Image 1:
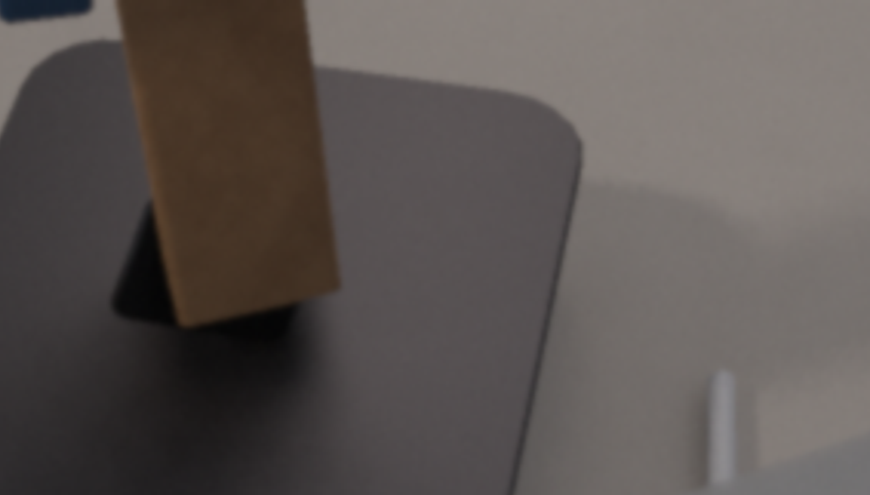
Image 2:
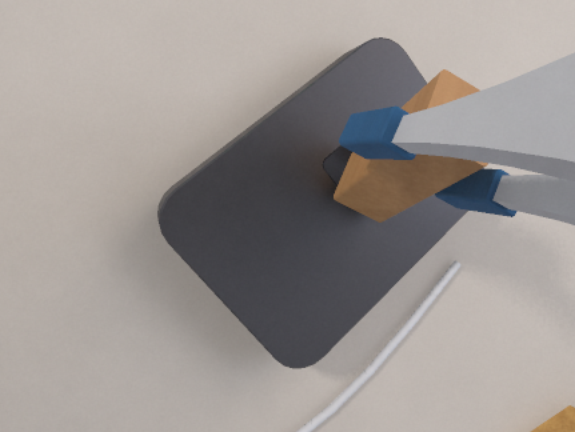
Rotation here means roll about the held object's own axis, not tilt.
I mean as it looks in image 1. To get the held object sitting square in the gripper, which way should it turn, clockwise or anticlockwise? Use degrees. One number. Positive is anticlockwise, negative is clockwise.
4.2

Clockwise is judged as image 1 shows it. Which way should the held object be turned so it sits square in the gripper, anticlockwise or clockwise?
anticlockwise

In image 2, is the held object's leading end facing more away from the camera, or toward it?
away
